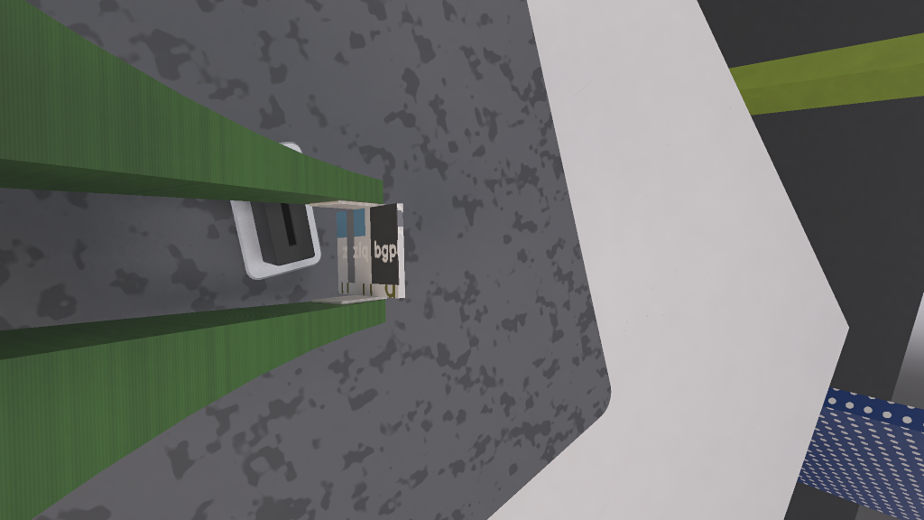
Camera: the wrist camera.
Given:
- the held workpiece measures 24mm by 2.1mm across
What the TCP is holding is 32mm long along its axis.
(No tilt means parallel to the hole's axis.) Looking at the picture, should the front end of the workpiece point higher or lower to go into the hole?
higher

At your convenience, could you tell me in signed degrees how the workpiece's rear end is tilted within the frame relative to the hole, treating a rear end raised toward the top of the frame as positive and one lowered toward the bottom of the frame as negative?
+6°

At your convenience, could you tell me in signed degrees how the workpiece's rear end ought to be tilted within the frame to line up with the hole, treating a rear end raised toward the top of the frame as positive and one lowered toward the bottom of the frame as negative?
-6°

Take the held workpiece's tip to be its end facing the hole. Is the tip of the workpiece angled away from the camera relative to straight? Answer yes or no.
no

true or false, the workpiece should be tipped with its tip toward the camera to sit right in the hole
false

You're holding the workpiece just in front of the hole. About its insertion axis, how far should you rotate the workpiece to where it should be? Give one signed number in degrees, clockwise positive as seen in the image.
-12°

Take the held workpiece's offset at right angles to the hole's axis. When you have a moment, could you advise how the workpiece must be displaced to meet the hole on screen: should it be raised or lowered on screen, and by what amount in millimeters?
Raised, 11.3 mm

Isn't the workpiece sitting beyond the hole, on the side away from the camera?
Yes

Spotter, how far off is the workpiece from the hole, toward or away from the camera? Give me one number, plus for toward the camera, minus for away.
-3.5 mm

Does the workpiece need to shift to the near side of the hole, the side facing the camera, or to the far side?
near
